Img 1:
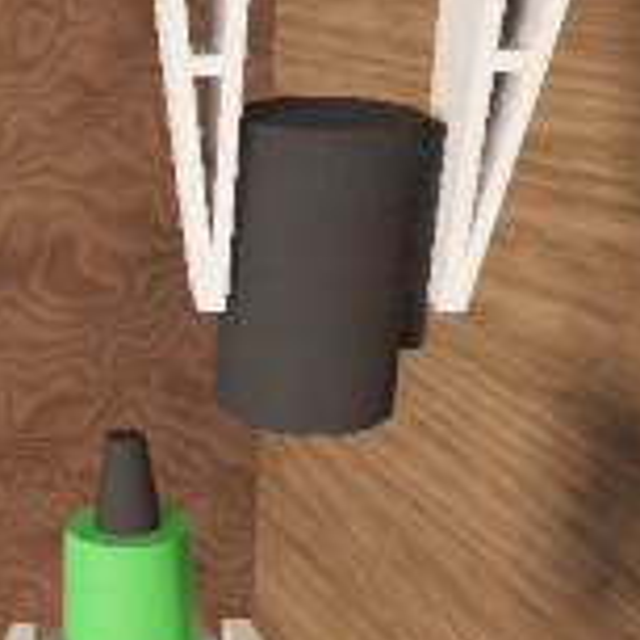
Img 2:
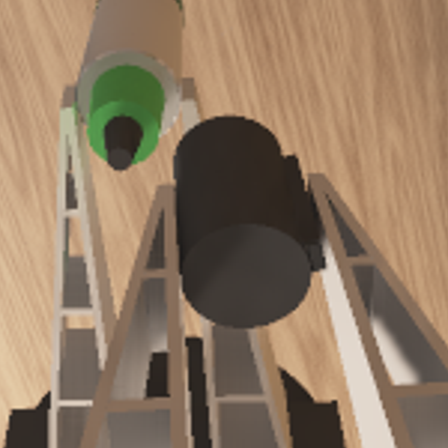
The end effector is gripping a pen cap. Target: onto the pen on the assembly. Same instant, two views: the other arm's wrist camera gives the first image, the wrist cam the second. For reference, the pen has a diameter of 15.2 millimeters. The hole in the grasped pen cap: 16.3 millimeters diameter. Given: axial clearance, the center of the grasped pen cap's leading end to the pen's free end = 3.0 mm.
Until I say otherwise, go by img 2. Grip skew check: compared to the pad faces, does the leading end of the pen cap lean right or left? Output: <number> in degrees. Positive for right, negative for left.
0
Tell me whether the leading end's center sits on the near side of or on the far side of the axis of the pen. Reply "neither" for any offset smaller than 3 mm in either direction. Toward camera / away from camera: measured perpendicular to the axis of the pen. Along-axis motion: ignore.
neither
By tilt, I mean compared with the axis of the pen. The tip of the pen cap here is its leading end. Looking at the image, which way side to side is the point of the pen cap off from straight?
Left
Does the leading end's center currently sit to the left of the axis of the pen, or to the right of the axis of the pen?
Right
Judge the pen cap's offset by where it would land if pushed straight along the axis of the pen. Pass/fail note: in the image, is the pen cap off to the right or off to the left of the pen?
Off to the right
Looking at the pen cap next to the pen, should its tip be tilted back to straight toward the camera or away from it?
Its tip should be tilted back away from the camera.
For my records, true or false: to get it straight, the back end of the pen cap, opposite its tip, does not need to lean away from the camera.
True
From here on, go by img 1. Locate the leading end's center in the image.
[302, 402]
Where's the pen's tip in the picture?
[125, 435]
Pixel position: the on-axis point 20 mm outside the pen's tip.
[121, 254]
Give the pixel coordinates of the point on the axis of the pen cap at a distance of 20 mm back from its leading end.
[317, 221]
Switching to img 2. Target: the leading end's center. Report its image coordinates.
[227, 161]
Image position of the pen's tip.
[119, 159]
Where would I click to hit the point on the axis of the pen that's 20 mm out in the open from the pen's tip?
[111, 218]
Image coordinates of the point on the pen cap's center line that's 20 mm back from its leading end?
[238, 231]
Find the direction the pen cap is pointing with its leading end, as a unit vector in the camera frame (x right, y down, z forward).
[0.04, -0.42, 0.91]
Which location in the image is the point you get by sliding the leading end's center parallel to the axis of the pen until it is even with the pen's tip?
[227, 153]
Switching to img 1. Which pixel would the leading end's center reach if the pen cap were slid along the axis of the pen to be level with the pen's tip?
[301, 428]
